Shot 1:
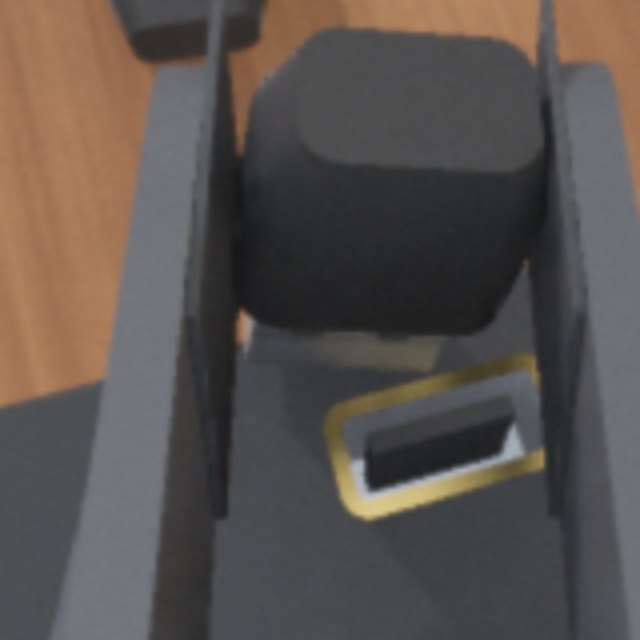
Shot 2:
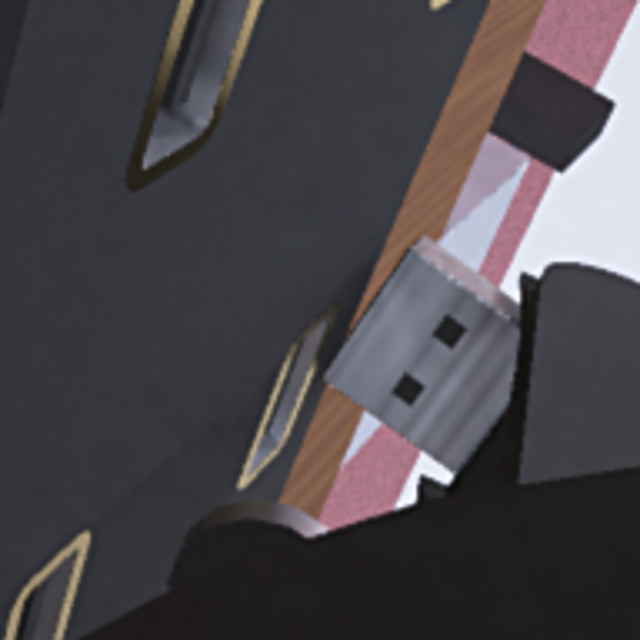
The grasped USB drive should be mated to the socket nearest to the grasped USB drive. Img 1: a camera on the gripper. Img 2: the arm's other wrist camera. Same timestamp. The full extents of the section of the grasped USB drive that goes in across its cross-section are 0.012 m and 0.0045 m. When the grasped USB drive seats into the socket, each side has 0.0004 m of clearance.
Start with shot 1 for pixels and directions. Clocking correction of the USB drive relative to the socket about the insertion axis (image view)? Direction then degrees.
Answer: CCW 16 deg
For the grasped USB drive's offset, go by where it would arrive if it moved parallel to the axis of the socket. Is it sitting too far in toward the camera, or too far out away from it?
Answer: Too far out away from it
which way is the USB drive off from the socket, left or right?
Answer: left
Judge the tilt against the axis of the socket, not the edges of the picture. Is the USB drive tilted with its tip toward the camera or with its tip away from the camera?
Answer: It's tilted 6° with its tip toward the camera.
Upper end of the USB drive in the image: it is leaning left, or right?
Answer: right
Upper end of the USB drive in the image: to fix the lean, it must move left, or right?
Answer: left
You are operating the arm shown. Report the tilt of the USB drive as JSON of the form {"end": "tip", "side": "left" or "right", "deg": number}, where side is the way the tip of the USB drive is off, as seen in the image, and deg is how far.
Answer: {"end": "tip", "side": "left", "deg": 6}
